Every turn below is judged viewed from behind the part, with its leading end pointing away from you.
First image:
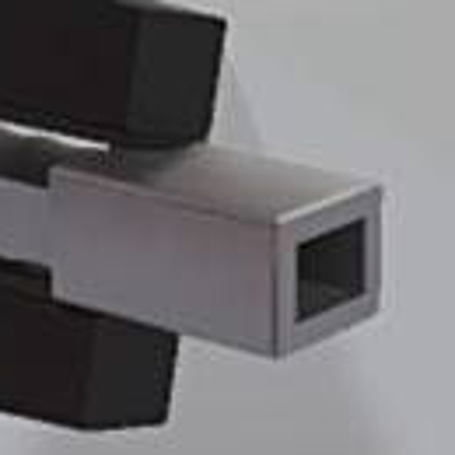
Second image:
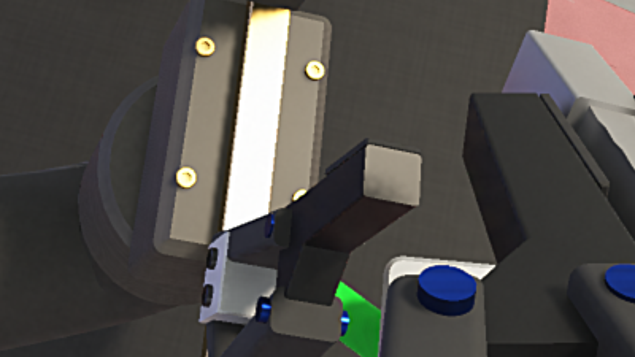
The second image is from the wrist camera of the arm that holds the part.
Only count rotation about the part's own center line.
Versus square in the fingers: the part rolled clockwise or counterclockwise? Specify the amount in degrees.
Clockwise, 14°
